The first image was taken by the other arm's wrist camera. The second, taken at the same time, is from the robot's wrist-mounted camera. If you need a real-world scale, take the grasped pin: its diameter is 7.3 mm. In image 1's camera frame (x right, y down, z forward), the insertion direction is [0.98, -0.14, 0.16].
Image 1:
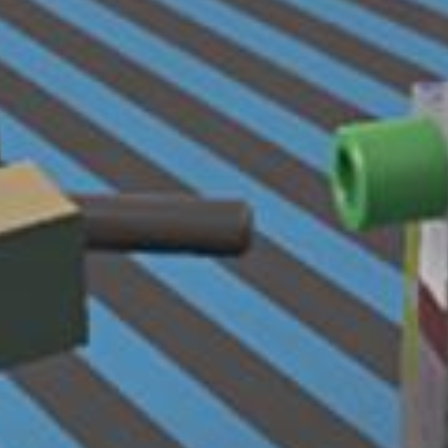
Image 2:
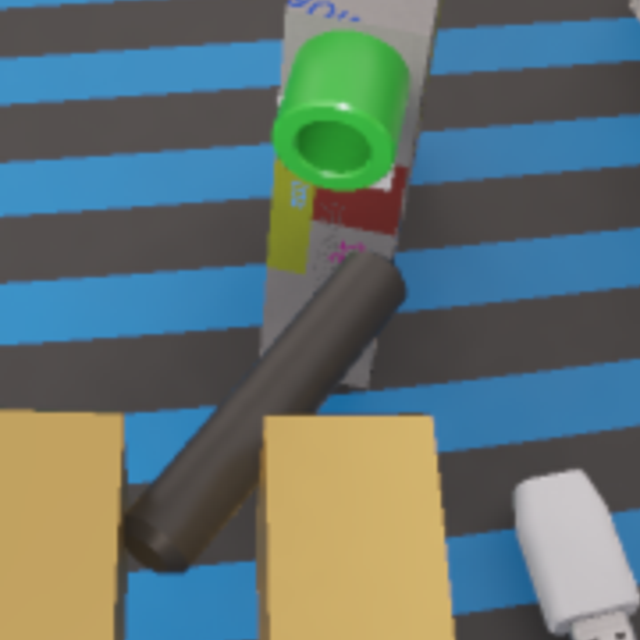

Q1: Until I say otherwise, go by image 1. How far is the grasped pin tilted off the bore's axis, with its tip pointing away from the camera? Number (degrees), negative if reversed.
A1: -19.1

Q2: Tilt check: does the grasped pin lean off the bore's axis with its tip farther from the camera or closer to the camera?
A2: closer

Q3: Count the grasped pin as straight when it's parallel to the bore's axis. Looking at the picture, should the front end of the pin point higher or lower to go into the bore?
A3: higher

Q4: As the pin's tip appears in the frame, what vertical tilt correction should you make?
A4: Tip tilted up

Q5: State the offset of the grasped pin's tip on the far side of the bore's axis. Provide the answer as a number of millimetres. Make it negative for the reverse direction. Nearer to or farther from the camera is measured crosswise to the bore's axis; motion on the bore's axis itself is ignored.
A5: -6.4

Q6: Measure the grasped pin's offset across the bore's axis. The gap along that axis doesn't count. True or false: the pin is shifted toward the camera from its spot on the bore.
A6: True
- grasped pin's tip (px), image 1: (252, 228)
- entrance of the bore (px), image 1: (345, 180)
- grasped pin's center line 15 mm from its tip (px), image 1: (129, 223)
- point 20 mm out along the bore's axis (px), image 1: (191, 203)
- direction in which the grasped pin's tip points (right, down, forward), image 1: [0.98, 0.04, -0.17]
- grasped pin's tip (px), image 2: (381, 270)
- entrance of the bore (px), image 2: (332, 149)
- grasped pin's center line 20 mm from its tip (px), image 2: (266, 411)
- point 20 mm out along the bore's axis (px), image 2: (294, 297)
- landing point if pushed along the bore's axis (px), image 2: (403, 165)
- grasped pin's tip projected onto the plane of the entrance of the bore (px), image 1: (366, 211)
